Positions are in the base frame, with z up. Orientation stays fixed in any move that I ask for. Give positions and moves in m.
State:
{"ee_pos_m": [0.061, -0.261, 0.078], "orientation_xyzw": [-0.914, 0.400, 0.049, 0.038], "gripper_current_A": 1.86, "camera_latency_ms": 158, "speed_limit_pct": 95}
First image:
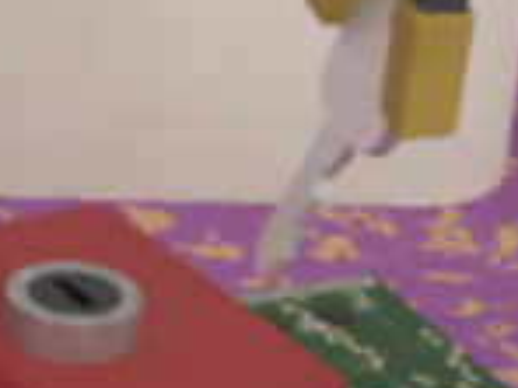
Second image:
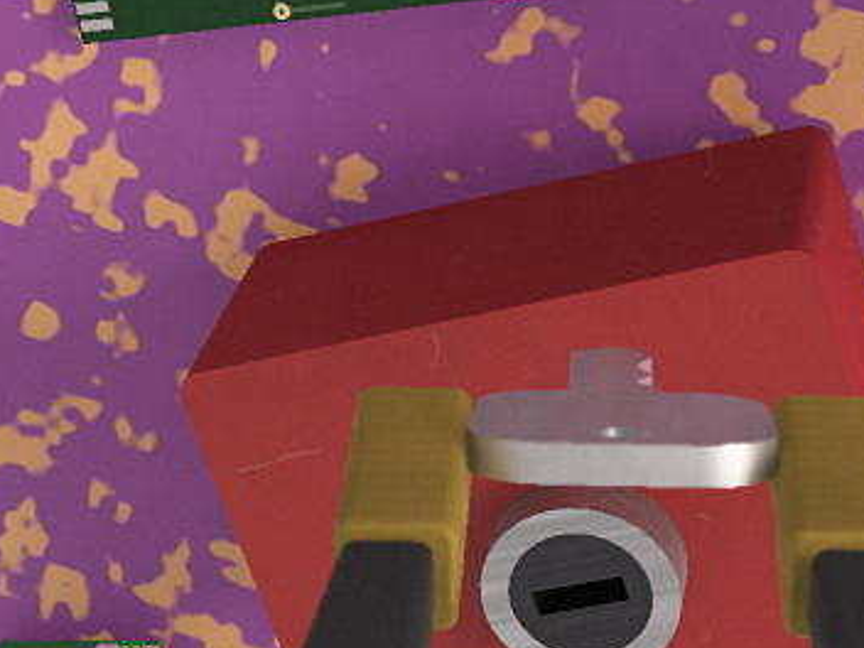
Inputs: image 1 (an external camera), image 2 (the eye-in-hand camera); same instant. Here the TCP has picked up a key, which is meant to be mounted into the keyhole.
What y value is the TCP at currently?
-0.261

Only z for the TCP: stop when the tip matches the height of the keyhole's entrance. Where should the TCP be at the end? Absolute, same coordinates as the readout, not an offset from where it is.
[0.061, -0.261, 0.075]

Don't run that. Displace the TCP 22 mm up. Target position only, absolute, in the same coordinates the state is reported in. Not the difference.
[0.061, -0.261, 0.100]
